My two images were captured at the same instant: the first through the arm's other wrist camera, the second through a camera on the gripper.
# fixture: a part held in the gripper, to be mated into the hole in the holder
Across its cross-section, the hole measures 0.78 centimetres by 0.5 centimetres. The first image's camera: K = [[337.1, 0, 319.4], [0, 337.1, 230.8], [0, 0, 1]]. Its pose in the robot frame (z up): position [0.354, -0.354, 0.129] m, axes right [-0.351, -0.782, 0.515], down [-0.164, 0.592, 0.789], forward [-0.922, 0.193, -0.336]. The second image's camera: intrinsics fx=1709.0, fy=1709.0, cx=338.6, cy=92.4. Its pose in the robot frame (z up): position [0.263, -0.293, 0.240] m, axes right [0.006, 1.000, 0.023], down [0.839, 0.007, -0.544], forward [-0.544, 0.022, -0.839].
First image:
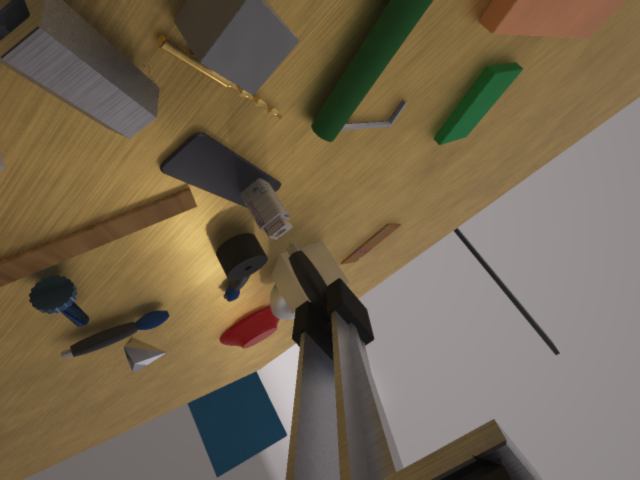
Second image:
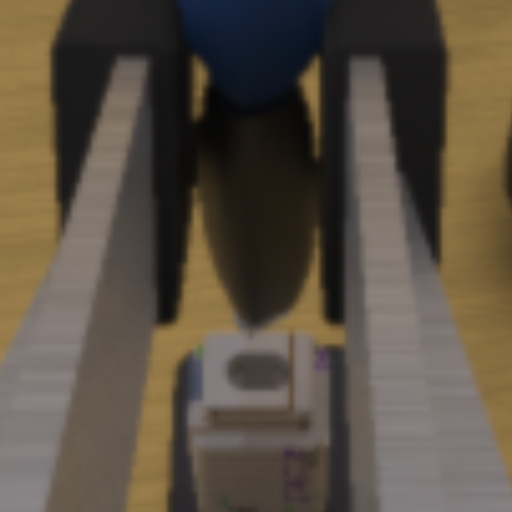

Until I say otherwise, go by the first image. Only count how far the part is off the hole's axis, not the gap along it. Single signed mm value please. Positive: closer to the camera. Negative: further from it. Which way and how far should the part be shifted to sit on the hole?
3.2
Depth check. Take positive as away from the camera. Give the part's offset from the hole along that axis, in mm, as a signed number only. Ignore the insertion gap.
+3.2
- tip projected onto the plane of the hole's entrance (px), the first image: [282, 233]
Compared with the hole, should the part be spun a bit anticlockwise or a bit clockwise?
clockwise
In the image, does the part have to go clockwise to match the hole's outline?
Yes.
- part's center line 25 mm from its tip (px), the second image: [258, 206]
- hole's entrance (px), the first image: [280, 232]
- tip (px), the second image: [262, 312]
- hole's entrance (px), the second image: [258, 370]
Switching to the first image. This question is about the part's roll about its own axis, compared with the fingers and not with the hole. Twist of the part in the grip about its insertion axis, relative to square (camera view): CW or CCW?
CCW
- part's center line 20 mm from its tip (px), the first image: [307, 274]
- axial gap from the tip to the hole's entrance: 9.2 mm
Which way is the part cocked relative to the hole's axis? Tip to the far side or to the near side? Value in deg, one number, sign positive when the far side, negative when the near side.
0
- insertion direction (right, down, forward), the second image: [-0.02, 0.54, 0.84]
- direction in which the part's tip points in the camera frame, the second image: [-0.02, 0.54, 0.84]
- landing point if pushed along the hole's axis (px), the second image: [263, 346]
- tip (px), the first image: [290, 246]
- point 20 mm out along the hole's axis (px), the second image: [255, 295]
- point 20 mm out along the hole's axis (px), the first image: [297, 260]
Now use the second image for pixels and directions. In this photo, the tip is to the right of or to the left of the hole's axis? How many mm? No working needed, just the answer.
0.7 mm right
